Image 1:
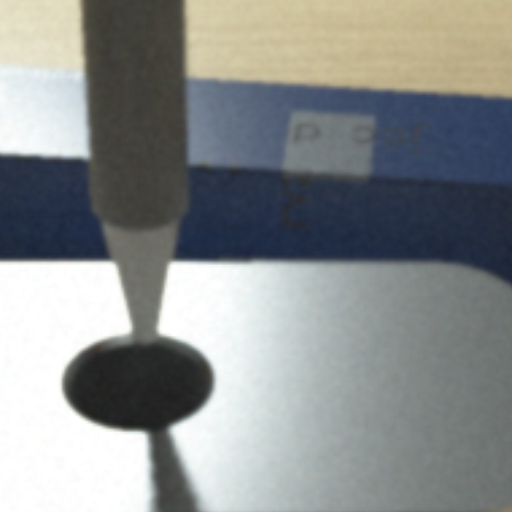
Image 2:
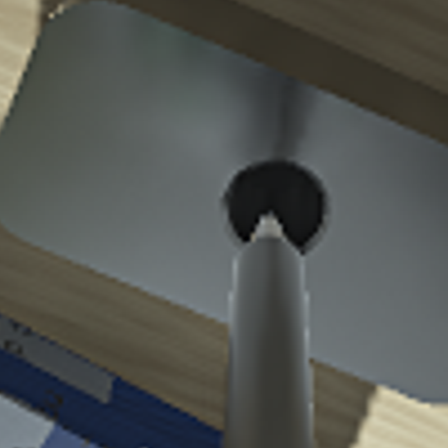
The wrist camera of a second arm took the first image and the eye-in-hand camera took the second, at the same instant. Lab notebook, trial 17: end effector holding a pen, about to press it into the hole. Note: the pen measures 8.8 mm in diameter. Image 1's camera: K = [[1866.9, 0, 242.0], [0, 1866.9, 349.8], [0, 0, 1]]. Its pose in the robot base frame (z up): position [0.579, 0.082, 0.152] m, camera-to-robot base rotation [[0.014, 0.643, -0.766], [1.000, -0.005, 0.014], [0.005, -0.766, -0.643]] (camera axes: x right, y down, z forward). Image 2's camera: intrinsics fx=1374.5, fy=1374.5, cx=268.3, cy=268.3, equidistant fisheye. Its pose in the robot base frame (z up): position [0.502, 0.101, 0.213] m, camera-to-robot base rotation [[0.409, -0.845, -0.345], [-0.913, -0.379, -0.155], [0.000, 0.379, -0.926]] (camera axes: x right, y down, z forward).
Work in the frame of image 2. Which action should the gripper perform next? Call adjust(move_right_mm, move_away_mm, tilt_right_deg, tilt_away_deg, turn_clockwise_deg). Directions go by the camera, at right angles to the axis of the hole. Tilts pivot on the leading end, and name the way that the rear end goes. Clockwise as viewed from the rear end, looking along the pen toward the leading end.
adjust(1.0, -0.1, 0, 0, 0)

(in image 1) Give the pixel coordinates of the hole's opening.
(137,380)

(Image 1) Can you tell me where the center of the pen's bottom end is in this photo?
(146,375)

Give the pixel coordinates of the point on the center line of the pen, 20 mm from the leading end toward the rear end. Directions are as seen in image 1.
(140,206)

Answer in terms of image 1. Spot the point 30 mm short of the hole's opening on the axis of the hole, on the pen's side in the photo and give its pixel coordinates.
(126,116)

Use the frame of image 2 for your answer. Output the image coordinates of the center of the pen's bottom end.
(268,212)

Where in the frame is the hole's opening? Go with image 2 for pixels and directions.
(275,211)

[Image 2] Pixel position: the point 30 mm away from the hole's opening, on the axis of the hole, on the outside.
(277,297)

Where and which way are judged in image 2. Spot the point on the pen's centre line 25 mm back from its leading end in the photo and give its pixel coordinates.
(268,282)

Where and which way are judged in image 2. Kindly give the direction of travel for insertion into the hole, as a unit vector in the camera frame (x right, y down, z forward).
[0.00, -0.38, 0.93]

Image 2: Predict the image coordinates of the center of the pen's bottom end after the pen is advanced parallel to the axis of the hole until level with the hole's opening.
(268,211)

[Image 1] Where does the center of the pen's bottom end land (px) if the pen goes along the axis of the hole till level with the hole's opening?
(146,377)

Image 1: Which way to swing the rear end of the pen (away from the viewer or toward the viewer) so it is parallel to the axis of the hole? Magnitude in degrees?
0.0 degrees

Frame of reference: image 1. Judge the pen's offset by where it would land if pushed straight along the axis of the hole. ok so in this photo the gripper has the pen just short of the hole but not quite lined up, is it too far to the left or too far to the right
too far to the right

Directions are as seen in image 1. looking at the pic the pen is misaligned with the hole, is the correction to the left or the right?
to the left
